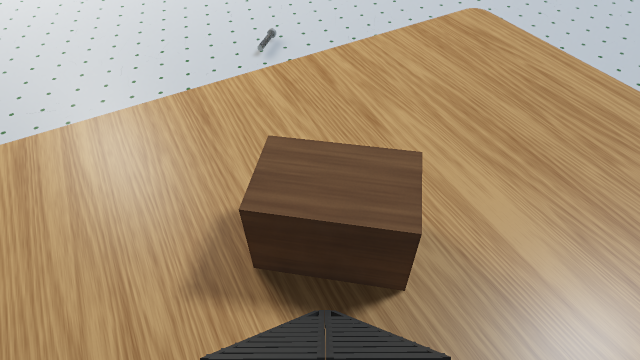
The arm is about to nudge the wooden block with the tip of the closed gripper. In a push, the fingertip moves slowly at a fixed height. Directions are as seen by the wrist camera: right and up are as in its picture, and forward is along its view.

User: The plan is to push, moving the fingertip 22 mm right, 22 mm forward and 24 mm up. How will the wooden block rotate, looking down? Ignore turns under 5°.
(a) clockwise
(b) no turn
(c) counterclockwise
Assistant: c
